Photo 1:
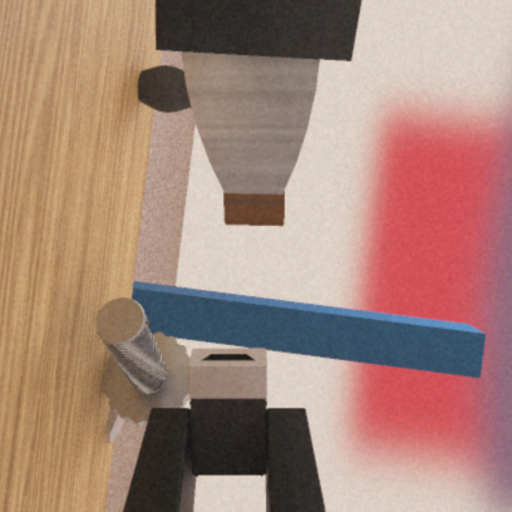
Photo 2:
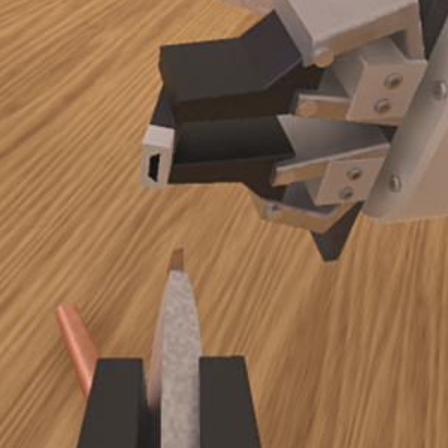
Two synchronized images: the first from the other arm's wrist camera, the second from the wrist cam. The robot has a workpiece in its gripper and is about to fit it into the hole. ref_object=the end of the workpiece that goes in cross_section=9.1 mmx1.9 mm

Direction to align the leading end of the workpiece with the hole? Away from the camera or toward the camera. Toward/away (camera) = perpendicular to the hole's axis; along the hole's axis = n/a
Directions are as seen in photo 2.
away
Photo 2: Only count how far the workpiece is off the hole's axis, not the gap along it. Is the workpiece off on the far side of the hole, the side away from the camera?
No
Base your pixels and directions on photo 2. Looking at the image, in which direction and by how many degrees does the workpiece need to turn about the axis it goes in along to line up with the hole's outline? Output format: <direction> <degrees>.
counterclockwise 4.7
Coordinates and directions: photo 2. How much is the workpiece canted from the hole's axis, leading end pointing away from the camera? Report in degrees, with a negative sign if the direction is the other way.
0.0
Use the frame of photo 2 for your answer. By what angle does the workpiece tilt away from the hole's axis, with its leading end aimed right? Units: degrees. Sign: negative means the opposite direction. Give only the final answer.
-9.9
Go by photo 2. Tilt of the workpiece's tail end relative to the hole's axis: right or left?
right
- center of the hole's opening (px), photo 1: [228, 357]
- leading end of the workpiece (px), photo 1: [254, 223]
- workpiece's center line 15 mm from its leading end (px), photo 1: [253, 127]
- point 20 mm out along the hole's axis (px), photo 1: [227, 254]
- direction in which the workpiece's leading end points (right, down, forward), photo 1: [0.02, 0.91, 0.41]
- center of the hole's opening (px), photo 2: [153, 167]
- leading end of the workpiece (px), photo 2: [174, 260]
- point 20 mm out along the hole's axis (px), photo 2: [134, 232]
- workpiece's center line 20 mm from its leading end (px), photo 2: [173, 356]
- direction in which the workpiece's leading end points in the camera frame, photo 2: [-0.02, -0.68, 0.73]
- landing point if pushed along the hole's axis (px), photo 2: [197, 161]
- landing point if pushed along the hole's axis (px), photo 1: [254, 387]
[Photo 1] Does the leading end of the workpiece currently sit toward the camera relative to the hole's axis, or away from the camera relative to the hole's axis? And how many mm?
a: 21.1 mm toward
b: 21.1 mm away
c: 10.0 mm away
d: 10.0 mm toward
d
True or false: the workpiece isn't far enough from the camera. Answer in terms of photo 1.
True
